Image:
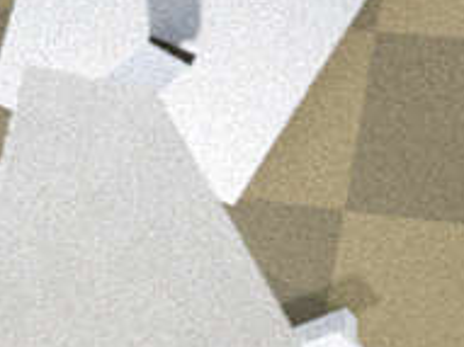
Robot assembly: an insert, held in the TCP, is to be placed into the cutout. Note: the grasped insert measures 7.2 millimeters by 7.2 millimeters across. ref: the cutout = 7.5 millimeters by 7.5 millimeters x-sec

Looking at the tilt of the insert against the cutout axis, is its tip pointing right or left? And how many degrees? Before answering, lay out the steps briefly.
Tip at (161, 73)
10 mm back along its center line: (127, 102)
If it were straight, that would be at (147, 111)
The difference has a component of 21.7 px left
At about 7.25 px/mm, that's 21.7 / 7.25 = 3.0 mm
Its back end leans asin(3.0 / 10) = 17° that way, so its tip points right
Final answer: right, 17°

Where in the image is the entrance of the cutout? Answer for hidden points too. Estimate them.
(164, 64)

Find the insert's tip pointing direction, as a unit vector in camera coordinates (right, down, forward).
[0.54, -0.45, 0.71]

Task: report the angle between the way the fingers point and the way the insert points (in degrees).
34°

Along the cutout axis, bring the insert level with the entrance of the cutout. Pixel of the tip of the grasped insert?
(164, 65)
